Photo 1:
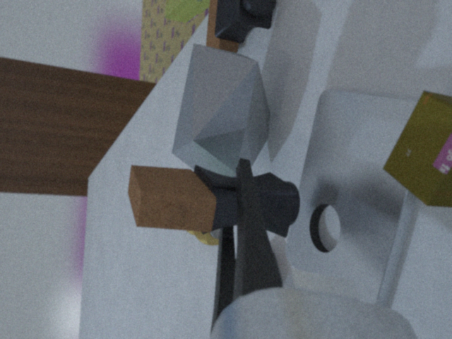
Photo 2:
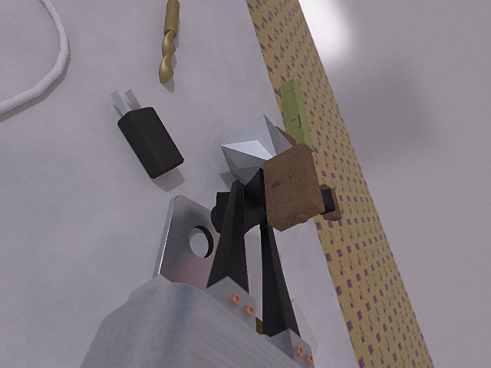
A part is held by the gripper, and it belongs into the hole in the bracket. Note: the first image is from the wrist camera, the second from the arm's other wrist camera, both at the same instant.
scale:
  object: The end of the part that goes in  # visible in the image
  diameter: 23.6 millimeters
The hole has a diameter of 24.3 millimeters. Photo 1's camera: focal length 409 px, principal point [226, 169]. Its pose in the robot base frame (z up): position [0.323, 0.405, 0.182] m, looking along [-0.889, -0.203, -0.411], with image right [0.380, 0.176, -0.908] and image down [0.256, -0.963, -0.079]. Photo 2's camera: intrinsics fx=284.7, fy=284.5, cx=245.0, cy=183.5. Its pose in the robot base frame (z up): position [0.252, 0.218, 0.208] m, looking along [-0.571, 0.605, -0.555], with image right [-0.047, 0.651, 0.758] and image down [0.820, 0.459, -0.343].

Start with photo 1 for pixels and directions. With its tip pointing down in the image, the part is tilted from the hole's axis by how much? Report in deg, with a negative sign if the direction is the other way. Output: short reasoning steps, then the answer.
Tip at [289, 204]
50 mm back along its center line: [196, 197]
If it were straight, that would be at [199, 199]
The difference has a component of 2.2 px up in the image
At about 2.11 px/mm, that's 2.2 / 2.11 = 1.0 mm
Its tail end leans asin(1.0 / 50) = 1° that way, so its tip points down in the image
=> +1

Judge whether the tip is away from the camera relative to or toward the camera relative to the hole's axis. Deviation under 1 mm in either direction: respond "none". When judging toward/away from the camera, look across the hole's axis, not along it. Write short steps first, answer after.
Photo 1: tip at [289, 204], hole at [324, 228]
Photo 2: tip at [221, 220], hole at [201, 241]
Let g be the gap along the axis, d the offset away from photo 1's camera, and s the offset downward in photo 1
s ≈ -11.5 mm
In photo 1 it looks 17.5 mm out along the axis: 0.79 g + 0.62 d + 0.02 s = 17.5
In photo 2 it looks -10.5 mm across the axis (down is positive): -0.97 d - 0.25 s = -10.5
Solving: g = 11.6 mm, d = 13.8 mm
=> Away

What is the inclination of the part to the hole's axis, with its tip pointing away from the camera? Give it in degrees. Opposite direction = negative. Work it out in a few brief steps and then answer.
Tip at [289, 204]
50 mm back along its center line: [196, 197]
If it were straight, that would be at [199, 199]
The difference has a component of 3.2 px away from the camera
At about 0.75 px/mm, that's 3.2 / 0.75 = 4.3 mm
Its tail end leans asin(4.3 / 50) = 5° that way, so its tip points toward the camera
=> -5
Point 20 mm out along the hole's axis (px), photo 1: [290, 227]
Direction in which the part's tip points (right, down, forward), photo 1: [0.94, 0.09, 0.33]
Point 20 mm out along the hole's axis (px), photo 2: [221, 234]
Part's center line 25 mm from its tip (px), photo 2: [245, 207]
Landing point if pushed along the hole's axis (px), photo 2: [210, 224]
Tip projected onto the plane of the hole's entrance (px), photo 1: [307, 205]

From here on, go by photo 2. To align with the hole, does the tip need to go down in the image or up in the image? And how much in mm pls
Down, 10.0 mm

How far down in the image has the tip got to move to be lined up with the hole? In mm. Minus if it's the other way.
+10.0

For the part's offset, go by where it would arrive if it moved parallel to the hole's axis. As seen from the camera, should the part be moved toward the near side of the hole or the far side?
near

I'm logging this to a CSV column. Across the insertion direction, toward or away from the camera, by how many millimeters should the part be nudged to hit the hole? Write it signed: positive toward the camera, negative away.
14.8
